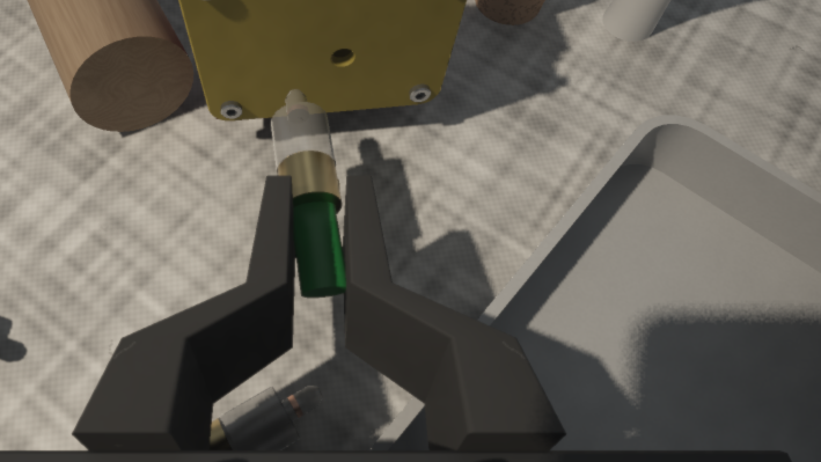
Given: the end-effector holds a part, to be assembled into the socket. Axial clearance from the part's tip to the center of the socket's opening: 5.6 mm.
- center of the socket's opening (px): x=342, y=57
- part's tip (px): x=295, y=93
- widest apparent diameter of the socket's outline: 23 px
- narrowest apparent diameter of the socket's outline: 16 px
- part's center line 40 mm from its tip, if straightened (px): x=314, y=259
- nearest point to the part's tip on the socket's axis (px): x=346, y=77
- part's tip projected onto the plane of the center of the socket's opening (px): x=292, y=73
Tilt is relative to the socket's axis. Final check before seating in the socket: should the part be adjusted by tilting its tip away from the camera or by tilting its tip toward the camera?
It should be adjusted by tilting its tip 3° toward the camera.
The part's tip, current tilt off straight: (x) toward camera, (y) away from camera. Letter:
y
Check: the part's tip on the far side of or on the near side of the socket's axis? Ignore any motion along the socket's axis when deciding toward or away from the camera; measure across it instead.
far side
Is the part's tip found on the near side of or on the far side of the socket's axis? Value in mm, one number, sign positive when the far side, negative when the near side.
2.6
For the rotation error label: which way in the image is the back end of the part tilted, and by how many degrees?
Right, 2°
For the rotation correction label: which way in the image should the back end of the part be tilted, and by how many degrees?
Left, 2°
